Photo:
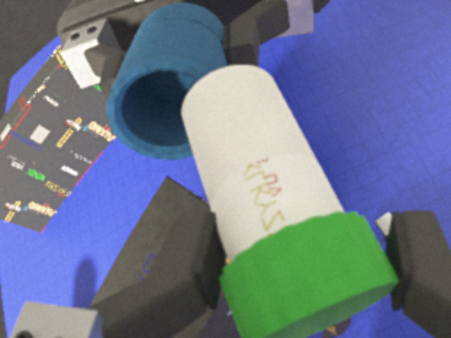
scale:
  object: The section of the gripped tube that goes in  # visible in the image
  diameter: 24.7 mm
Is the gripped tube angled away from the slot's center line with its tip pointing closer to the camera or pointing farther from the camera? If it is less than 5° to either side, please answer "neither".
closer
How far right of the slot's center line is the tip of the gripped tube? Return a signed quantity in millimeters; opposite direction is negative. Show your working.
Tip at (229, 101), slot at (166, 115)
Gap along the axis ≈ 3.5 mm
Pushed straight in, it lands at (229, 93)
Its miss has a component of 60.7 px right
Scale that way ≈ 3.75 px/mm
Offset = 60.7 / 3.75 = 16.2 mm
Answer: 16.2
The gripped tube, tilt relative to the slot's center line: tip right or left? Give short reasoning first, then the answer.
Tip at (229, 101)
50 mm back along its center line: (308, 284)
If it were straight, that would be at (238, 283)
The difference has a component of 78.1 px right
At about 5.52 px/mm, that's 78.1 / 5.52 = 14.1 mm
Its back end leans asin(14.1 / 50) = 16° that way, so its tip points left
Answer: left
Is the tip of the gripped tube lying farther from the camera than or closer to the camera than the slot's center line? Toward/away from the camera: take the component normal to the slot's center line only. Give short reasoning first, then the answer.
Tip at (229, 101), slot at (166, 115)
Gap along the axis ≈ 3.5 mm
Pushed straight in, it lands at (229, 93)
Its miss has a component of 26.1 px closer to the camera
Scale that way ≈ 3.07 px/mm
Offset = 26.1 / 3.07 = 8.5 mm
Answer: closer
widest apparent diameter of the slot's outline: 93 px
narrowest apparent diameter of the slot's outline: 76 px
